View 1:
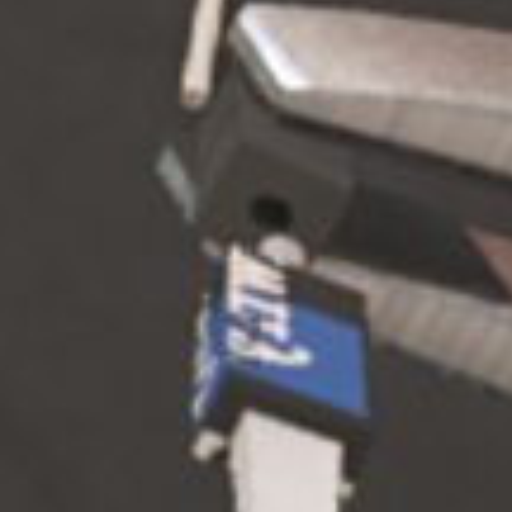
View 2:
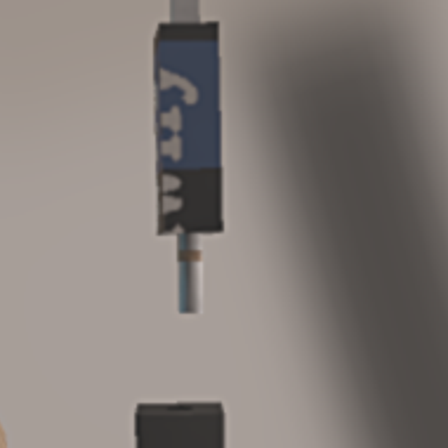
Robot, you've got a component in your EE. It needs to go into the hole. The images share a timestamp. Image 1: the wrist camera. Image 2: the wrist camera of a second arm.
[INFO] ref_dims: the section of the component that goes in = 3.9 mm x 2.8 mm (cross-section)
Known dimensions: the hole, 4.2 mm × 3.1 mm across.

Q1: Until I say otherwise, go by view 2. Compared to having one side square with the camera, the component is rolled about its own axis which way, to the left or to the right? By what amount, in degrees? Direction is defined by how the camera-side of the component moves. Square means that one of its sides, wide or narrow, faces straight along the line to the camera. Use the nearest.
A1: Unclear from this view: probably between 11° left and 22° right. I'd look again from closer, or from another side.

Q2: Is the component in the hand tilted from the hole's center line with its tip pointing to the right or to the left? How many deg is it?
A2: 0°

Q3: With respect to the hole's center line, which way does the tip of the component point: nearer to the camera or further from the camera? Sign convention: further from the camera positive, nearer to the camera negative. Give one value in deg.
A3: 0
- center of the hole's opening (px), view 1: [271, 213]
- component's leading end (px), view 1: [281, 253]
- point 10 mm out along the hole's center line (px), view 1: [271, 262]
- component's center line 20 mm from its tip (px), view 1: [284, 365]
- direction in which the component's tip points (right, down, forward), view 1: [-0.01, -0.44, 0.90]
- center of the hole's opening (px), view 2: [179, 408]
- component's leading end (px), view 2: [190, 313]
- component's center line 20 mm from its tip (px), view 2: [187, 137]
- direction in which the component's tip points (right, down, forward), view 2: [0.02, 1.00, 0.04]
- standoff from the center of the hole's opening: 10.9 mm
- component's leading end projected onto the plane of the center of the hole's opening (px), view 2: [193, 408]
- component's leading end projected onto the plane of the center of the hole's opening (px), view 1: [280, 199]

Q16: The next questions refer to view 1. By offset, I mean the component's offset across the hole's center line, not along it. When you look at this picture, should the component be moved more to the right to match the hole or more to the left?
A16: left

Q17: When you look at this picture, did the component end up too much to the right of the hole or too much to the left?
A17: right

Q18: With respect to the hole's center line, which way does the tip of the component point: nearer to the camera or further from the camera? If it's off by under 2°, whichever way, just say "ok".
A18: ok
